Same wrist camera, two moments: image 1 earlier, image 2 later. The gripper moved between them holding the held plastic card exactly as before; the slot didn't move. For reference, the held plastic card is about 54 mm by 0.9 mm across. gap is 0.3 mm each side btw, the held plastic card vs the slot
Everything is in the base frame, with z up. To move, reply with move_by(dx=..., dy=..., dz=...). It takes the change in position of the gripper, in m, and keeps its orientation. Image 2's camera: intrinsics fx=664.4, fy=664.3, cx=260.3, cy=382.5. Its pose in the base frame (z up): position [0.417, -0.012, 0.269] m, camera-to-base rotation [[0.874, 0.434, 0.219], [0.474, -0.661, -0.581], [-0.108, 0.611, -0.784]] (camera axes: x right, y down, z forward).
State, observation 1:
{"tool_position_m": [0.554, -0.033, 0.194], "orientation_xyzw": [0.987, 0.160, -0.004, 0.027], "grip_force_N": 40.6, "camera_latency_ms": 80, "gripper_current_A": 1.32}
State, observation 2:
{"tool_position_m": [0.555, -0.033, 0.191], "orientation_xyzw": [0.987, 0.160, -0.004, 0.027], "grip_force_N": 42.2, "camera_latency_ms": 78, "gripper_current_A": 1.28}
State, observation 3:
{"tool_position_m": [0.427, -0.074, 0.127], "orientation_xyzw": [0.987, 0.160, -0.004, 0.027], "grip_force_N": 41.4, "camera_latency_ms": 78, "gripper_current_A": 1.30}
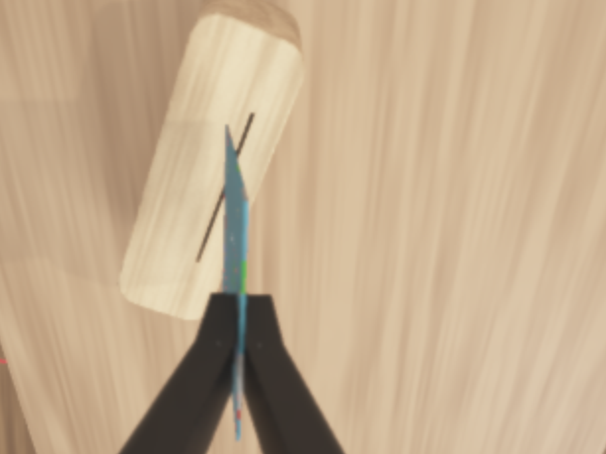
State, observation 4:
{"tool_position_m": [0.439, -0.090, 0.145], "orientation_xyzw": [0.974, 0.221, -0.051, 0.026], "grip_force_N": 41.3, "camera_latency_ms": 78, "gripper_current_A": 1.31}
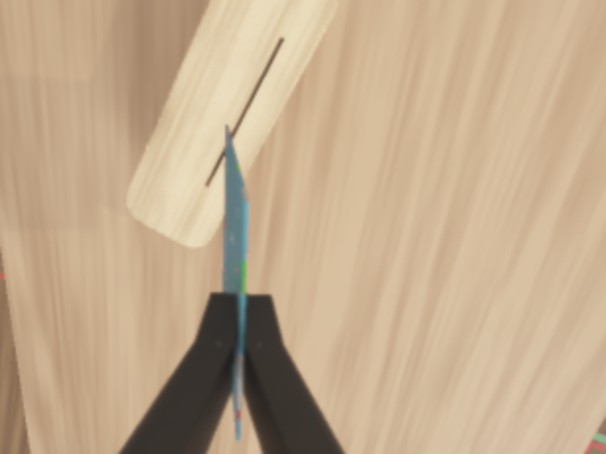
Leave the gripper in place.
move_by(dx=0.000, dy=0.000, dz=0.000)

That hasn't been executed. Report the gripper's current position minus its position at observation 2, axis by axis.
[-0.116, -0.057, -0.046]
